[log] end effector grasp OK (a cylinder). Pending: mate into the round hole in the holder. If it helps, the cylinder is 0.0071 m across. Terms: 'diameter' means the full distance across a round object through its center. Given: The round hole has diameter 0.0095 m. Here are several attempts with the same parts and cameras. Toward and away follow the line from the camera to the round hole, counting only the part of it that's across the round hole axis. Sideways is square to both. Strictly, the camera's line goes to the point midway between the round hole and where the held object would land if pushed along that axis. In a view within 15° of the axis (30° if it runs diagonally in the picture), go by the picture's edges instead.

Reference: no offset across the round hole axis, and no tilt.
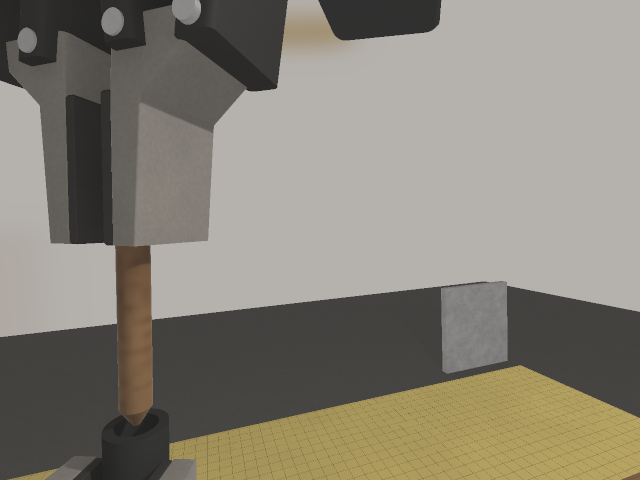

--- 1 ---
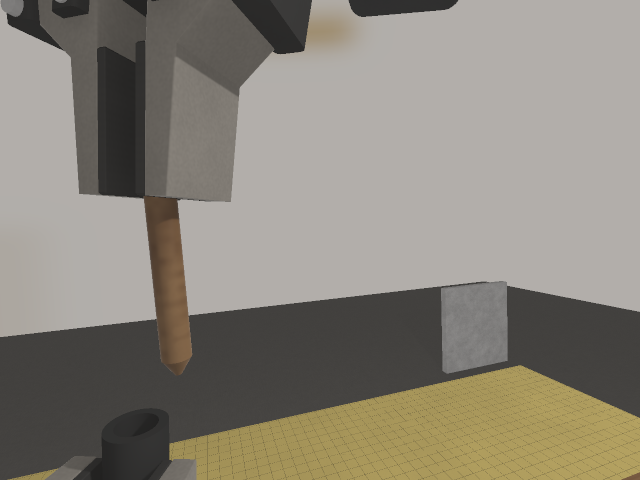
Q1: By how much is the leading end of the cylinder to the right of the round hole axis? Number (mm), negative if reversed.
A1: 9.2
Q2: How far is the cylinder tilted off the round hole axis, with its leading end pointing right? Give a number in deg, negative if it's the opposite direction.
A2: 4.5
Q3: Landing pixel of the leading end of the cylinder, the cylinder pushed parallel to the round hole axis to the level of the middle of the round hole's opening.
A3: (179, 415)
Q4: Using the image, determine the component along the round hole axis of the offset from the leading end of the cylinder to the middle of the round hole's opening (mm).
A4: 10.4

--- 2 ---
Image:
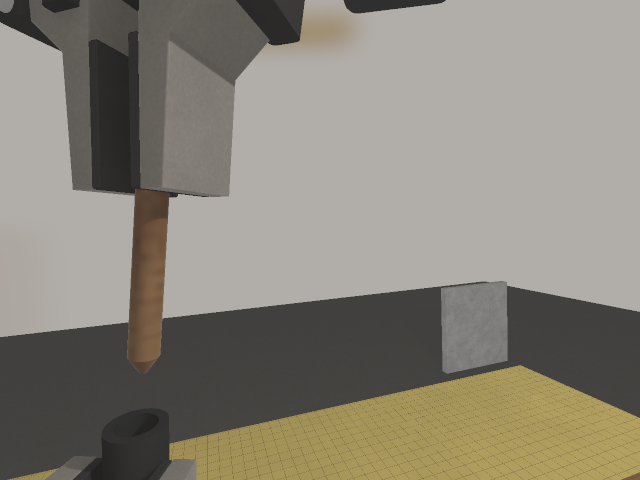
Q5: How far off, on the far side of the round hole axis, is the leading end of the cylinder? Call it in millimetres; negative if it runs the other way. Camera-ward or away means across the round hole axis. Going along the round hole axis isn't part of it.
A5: 1.5
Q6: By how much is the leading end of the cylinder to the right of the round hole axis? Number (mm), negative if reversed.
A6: 1.5
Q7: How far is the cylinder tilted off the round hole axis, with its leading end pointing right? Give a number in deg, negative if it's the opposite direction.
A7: -3.4
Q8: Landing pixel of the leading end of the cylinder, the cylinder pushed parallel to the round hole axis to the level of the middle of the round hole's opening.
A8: (143, 419)
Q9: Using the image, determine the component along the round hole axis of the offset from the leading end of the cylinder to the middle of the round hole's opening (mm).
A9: 11.5

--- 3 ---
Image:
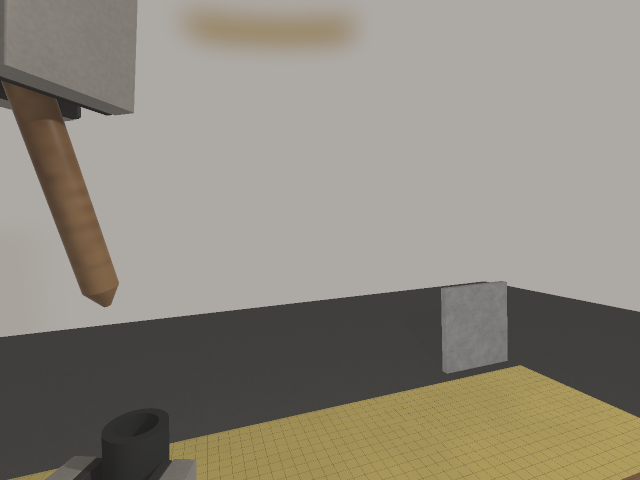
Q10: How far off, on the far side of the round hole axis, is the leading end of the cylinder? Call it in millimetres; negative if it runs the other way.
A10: -0.5
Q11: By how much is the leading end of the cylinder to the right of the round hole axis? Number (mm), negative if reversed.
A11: -5.3
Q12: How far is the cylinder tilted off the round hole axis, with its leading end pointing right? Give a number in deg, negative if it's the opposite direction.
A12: 14.5
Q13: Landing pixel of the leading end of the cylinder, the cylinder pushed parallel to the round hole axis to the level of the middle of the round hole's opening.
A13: (110, 432)
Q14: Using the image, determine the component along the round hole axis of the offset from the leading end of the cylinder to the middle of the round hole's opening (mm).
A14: 29.0

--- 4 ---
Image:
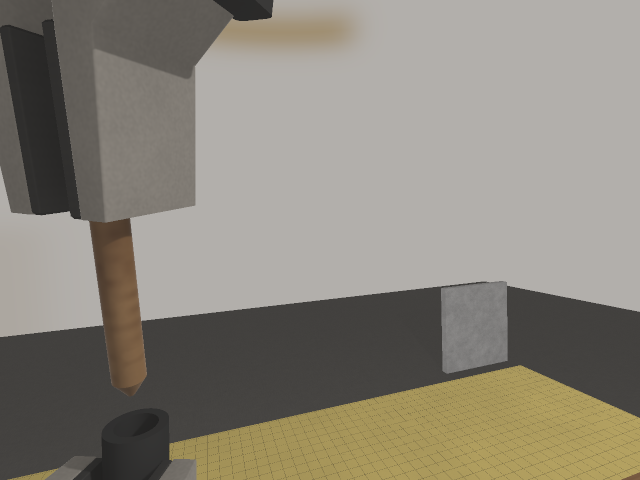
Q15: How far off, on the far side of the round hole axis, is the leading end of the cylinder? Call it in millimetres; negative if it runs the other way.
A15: -0.9
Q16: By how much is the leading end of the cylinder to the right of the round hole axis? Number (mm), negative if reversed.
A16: -0.9
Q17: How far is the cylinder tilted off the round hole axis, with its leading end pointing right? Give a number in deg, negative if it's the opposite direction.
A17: 4.4
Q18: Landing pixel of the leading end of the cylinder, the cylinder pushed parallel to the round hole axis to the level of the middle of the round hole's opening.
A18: (132, 427)
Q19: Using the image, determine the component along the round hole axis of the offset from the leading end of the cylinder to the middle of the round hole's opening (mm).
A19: 8.0

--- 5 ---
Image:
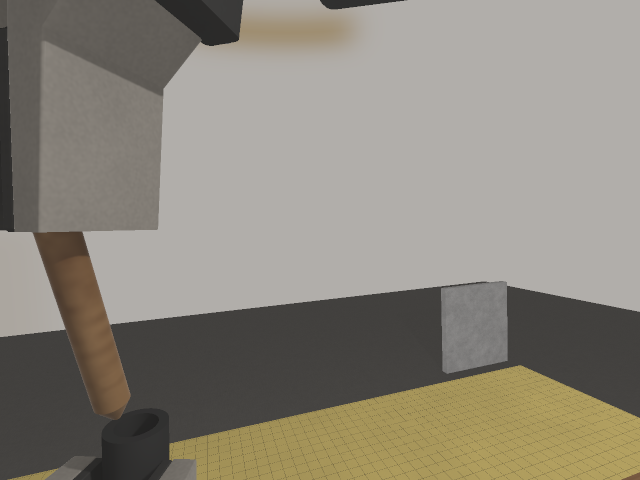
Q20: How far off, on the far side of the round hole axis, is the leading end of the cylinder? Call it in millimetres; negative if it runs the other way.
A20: -3.0
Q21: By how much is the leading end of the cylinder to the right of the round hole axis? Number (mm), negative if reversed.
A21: -3.8
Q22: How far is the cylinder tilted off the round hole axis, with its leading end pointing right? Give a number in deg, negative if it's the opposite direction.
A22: 11.3
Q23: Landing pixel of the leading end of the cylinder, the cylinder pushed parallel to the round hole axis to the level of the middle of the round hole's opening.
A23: (117, 436)
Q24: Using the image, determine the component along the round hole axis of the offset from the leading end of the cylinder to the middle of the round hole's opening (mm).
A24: 4.4

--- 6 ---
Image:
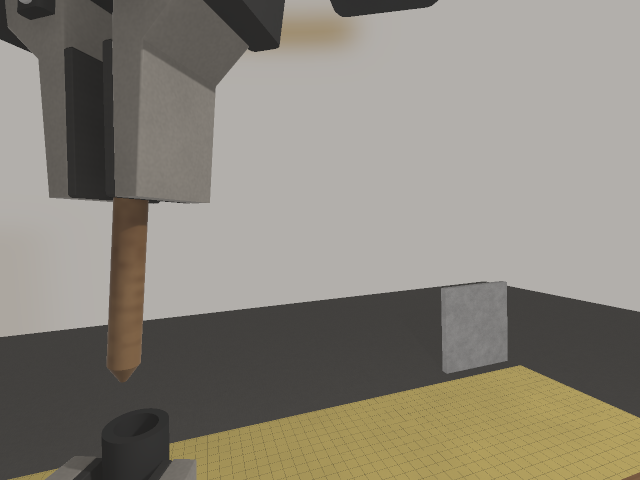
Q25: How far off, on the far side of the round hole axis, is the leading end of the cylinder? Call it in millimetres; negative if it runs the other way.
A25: 3.2
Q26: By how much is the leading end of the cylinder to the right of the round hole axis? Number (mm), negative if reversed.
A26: -2.6
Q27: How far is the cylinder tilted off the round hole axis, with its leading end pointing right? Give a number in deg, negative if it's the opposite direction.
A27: -3.2
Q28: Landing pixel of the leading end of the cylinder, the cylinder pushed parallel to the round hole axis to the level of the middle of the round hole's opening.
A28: (124, 420)
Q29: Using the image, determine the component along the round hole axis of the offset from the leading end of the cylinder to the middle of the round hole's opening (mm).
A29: 9.8

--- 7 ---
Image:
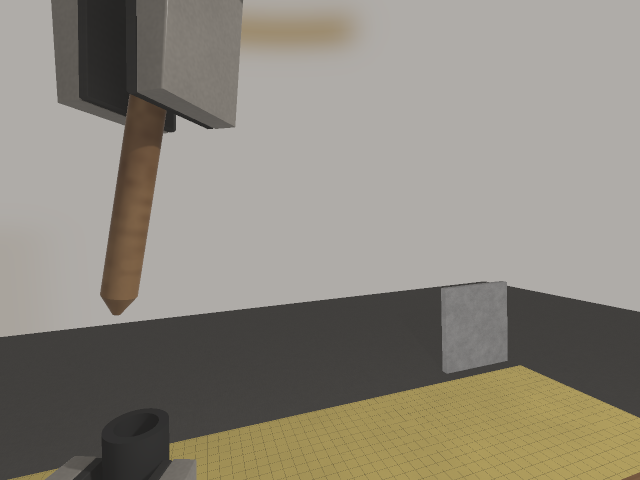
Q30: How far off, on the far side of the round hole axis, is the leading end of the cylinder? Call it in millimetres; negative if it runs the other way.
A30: -3.9
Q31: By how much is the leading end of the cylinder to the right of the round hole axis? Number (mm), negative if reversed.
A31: -3.5
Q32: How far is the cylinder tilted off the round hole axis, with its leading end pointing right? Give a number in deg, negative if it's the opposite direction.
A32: -8.4
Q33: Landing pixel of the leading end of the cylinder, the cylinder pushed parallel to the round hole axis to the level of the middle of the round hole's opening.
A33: (119, 438)
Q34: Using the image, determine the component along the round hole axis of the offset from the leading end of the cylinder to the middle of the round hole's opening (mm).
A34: 27.6
